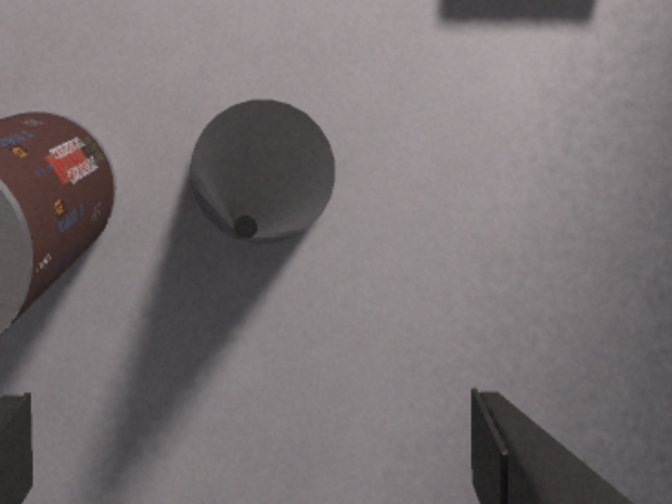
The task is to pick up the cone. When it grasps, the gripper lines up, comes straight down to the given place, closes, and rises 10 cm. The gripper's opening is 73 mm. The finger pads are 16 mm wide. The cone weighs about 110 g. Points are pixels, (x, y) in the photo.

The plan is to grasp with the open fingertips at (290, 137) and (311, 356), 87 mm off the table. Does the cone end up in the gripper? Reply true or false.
false
